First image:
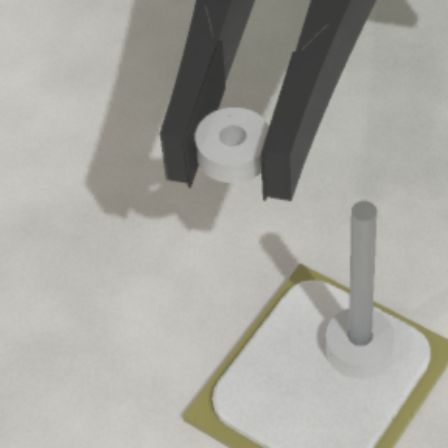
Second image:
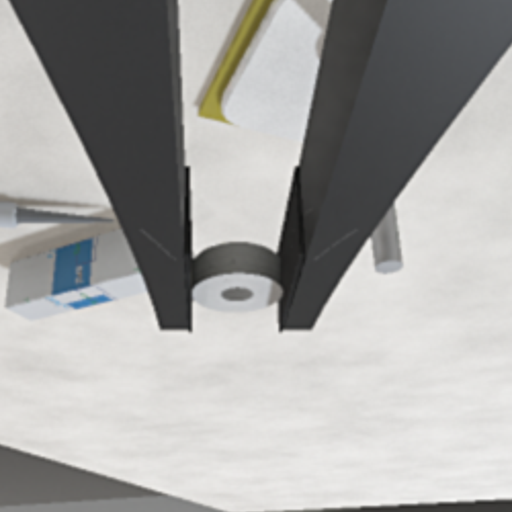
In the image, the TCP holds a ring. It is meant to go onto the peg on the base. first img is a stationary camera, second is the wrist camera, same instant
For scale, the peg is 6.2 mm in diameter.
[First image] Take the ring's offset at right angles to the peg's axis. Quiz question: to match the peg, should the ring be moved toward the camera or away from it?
Toward it
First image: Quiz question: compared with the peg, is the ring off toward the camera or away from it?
Away from it
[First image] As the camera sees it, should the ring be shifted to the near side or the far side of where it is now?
the near side
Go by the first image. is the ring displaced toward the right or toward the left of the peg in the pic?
toward the left
